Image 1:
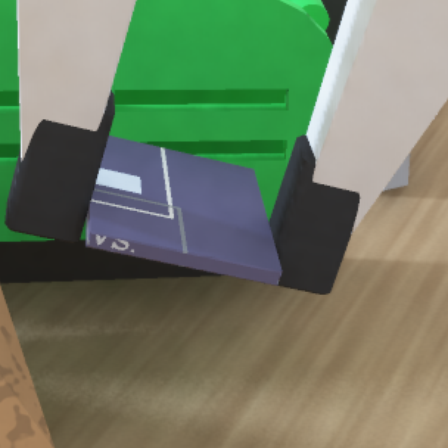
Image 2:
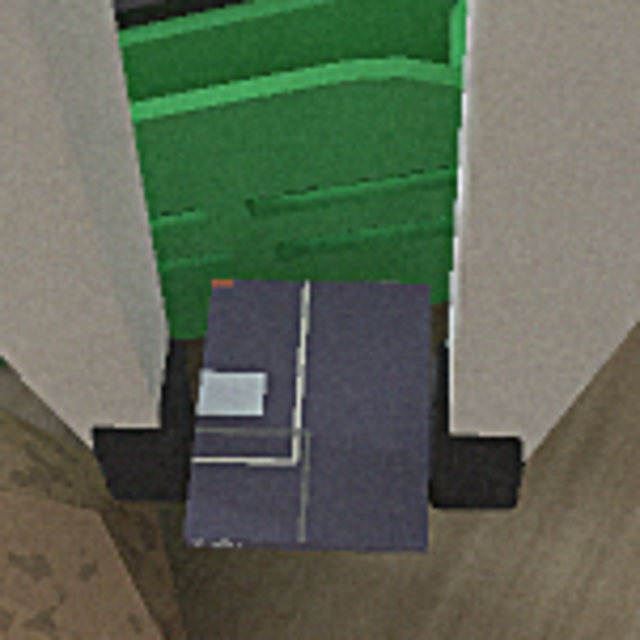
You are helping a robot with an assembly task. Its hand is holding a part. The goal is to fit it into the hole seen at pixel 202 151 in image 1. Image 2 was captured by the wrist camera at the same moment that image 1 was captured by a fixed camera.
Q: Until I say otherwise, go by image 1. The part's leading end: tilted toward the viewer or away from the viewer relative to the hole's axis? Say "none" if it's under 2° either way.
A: none
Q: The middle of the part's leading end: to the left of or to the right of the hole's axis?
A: Left
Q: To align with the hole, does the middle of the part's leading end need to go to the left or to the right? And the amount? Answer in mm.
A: 4.5 mm right
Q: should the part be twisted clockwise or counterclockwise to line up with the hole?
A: counterclockwise
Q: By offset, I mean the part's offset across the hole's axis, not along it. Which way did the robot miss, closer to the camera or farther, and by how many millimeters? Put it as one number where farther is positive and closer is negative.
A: -3.6 mm
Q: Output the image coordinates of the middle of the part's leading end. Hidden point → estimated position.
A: (170, 156)
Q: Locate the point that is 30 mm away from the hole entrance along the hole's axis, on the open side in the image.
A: (220, 241)
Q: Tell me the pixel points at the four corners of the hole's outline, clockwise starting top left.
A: (115, 142), (286, 139), (285, 160), (116, 163)
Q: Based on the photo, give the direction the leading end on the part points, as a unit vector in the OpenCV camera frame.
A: [-0.20, -0.44, 0.88]
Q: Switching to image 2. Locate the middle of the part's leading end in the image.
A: (321, 286)
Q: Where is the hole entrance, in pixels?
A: (374, 237)
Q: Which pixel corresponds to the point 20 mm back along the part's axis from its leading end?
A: (311, 441)
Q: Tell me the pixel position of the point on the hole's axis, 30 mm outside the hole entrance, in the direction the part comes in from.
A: (366, 464)
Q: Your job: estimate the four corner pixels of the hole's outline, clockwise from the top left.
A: (266, 244), (479, 211), (485, 230), (275, 262)
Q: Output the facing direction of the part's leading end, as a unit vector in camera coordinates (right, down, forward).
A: [0.03, -0.84, 0.55]
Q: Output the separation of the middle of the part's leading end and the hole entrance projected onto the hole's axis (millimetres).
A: 8.3
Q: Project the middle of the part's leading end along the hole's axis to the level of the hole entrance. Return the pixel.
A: (325, 228)
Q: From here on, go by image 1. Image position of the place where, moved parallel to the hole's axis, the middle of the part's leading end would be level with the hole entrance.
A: (167, 134)
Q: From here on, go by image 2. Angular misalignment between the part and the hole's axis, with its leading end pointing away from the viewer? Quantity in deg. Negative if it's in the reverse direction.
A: 0.0
